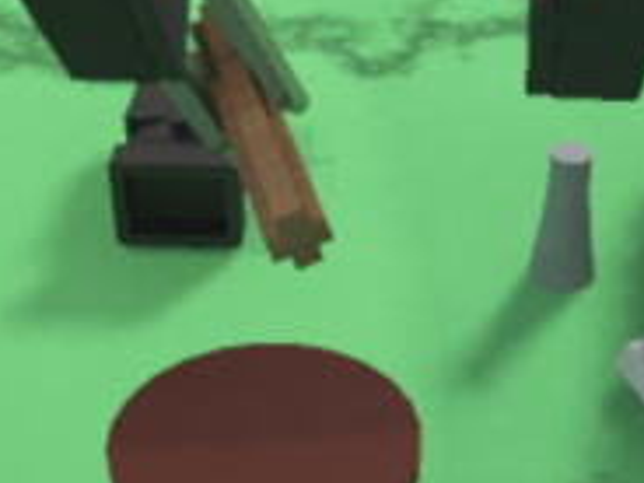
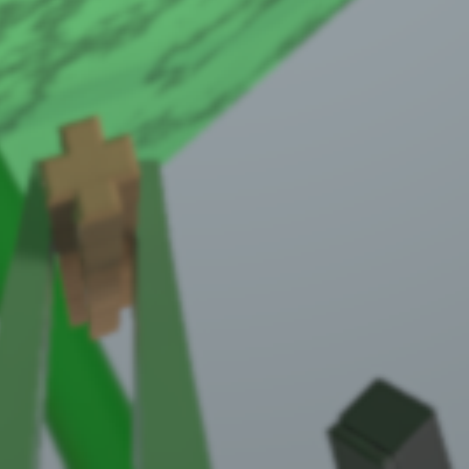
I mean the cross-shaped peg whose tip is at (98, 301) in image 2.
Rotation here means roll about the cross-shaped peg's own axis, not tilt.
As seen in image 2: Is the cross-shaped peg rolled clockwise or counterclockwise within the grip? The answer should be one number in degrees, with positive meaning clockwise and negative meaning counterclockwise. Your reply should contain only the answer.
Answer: -16

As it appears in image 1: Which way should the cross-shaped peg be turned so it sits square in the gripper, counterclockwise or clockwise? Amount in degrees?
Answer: Counterclockwise, 16 degrees

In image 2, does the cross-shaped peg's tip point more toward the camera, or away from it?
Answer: Away
